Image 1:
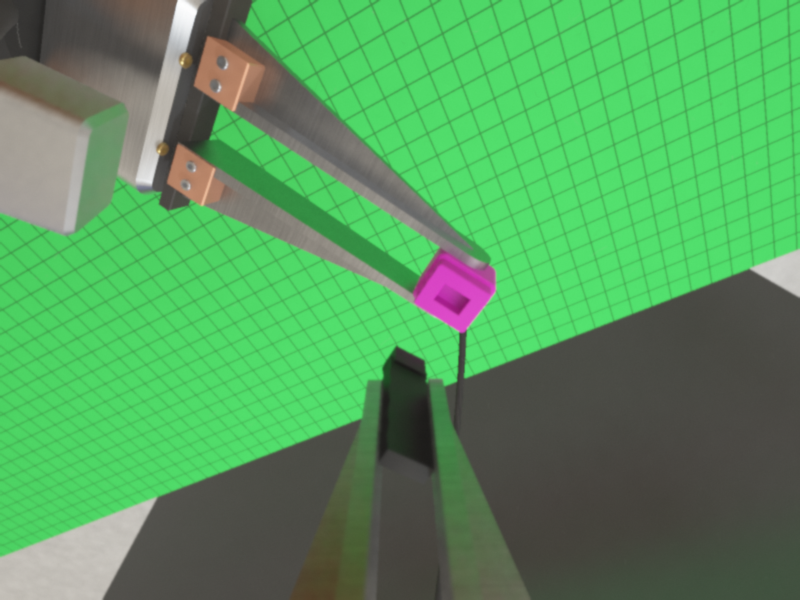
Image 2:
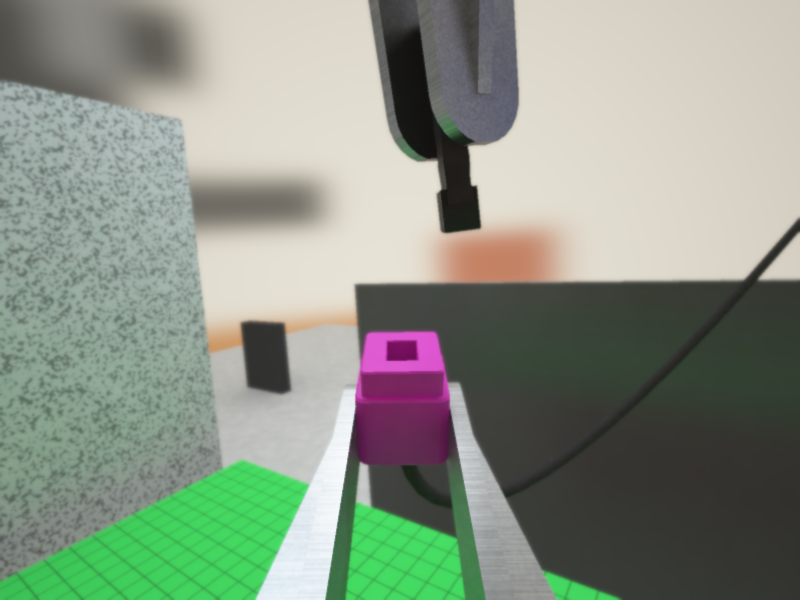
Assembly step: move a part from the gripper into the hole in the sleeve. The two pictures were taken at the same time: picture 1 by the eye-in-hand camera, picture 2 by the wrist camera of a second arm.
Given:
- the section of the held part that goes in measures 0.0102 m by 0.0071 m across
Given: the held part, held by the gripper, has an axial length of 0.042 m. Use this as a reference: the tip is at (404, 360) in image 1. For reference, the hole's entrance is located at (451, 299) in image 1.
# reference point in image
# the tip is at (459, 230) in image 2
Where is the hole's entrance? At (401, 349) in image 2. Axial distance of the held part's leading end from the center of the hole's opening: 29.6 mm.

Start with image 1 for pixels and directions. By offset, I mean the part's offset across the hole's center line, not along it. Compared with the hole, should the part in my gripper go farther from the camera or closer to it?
It should go closer to the camera.
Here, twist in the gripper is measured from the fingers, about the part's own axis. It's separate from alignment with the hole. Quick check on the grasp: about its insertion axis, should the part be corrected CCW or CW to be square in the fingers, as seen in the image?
CCW
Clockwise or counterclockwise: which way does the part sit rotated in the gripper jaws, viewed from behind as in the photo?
Clockwise
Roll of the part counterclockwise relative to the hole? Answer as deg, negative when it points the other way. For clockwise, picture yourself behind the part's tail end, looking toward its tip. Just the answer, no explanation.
0
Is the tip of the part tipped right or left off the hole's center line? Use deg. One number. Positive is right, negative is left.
-11
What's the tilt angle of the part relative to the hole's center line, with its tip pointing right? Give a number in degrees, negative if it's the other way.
-11
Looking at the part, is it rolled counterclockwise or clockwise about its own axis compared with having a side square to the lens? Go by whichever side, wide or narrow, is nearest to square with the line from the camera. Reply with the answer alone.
Clockwise
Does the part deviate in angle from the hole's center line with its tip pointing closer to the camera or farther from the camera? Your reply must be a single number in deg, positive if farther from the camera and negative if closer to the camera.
+4
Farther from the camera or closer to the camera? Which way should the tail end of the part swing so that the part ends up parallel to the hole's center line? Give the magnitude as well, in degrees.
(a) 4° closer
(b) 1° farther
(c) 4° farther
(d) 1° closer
c
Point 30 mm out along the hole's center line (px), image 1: (441, 342)
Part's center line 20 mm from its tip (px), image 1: (405, 402)
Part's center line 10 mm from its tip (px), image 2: (454, 180)
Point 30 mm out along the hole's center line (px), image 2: (400, 225)
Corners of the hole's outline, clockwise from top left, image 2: (387, 340), (416, 340), (418, 359), (385, 360)
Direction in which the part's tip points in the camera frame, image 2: [0.13, 0.98, 0.17]
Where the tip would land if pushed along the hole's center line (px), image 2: (455, 360)
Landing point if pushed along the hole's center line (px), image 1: (420, 316)
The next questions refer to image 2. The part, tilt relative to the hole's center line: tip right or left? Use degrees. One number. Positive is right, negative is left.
+7
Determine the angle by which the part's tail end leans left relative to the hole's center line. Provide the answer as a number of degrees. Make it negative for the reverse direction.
+7
